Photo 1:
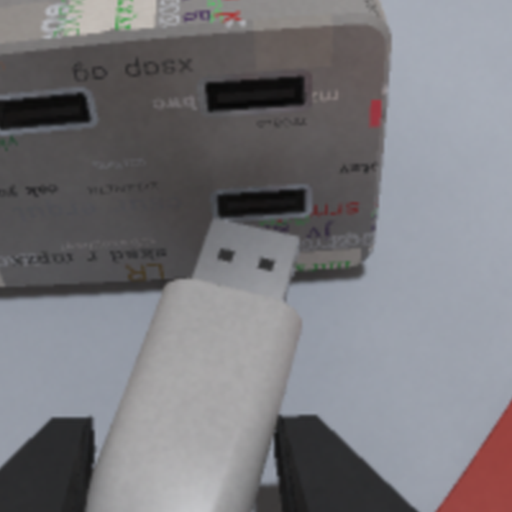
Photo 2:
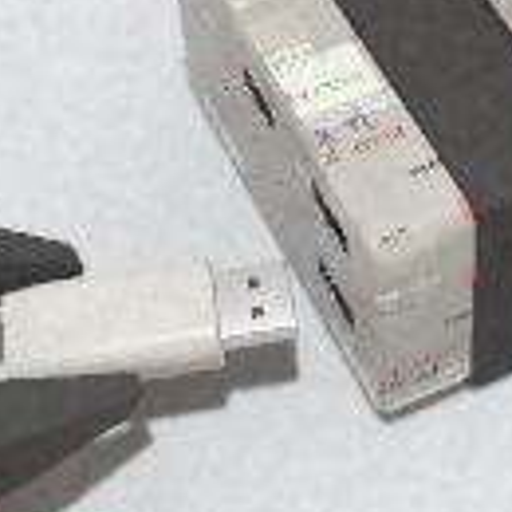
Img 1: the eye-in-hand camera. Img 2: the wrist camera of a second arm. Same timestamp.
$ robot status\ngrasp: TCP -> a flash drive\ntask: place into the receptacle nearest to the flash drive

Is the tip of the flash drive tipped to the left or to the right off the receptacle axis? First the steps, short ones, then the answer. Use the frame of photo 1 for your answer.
Tip at (255, 236)
30 mm back along its center line: (191, 437)
If it were straight, that would be at (267, 439)
The difference has a component of 76.3 px to the left
At about 8.93 px/mm, that's 76.3 / 8.93 = 8.5 mm
Its rear end leans asin(8.5 / 30) = 16° that way, so its tip points to the right
Final answer: Right

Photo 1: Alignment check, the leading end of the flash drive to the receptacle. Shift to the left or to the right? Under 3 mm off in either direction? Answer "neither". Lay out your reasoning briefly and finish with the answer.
Tip at (255, 236), receptacle at (261, 203)
Gap along the axis ≈ 6.9 mm
Pushed straight in, it lands at (253, 199)
Its miss has a component of 8.5 px to the left
Scale that way ≈ 7.18 px/mm
Offset = 8.5 / 7.18 = 1.2 mm
Final answer: neither

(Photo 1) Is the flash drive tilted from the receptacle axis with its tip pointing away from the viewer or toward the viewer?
Toward

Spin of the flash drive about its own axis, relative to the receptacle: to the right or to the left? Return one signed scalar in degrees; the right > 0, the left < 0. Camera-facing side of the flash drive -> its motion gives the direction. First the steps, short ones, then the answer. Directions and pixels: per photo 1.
Across its tip, its midline runs from (212, 226) to (299, 246)
Matched to the receptacle, that would run from (212, 229) to (299, 243)
So it's rolled about 6° to the right
Final answer: 6

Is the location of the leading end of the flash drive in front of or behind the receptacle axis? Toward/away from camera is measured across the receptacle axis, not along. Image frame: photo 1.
In front

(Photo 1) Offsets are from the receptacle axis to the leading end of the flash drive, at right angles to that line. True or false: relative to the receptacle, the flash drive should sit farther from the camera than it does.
True

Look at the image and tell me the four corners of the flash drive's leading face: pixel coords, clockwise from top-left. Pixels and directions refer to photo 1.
(212, 216), (301, 235), (297, 256), (212, 237)

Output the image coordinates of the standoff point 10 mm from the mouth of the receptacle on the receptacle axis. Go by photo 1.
(266, 258)

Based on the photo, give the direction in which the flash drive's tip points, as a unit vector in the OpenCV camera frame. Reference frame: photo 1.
[0.31, -0.73, 0.60]

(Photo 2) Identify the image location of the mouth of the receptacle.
(335, 291)

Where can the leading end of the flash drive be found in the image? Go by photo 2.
(292, 298)

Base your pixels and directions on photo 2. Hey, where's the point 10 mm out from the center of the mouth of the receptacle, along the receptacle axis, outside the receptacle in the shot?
(277, 314)

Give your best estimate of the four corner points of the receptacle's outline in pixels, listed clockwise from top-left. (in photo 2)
(318, 254), (351, 311), (352, 329), (319, 272)

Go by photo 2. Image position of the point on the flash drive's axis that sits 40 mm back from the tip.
(36, 341)

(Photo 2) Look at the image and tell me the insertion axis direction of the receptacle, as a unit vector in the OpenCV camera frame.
[0.88, -0.36, 0.32]

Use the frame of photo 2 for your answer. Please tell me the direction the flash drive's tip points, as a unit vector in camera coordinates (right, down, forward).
[0.98, -0.16, 0.14]

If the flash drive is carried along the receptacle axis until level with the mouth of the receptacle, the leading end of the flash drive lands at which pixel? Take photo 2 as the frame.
(331, 282)
